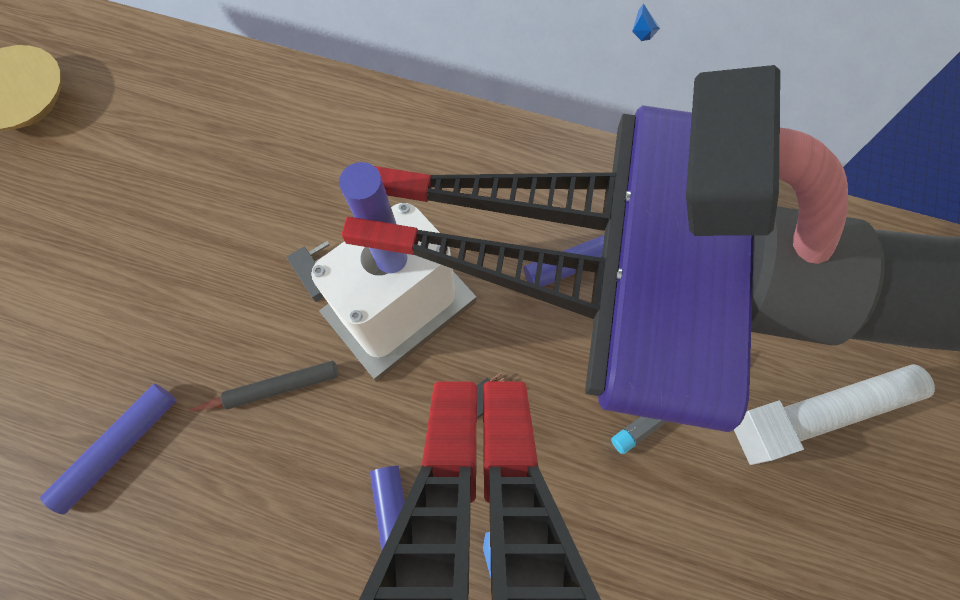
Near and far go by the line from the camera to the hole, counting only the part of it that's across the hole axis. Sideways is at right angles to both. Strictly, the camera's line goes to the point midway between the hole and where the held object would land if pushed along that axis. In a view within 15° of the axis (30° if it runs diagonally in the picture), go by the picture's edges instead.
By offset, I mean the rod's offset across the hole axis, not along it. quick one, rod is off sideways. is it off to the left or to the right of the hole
to the right
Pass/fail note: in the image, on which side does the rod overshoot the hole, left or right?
Right
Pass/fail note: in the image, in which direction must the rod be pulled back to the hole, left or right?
Left
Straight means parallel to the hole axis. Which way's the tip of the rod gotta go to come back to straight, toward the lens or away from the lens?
Toward
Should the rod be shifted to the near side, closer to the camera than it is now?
No
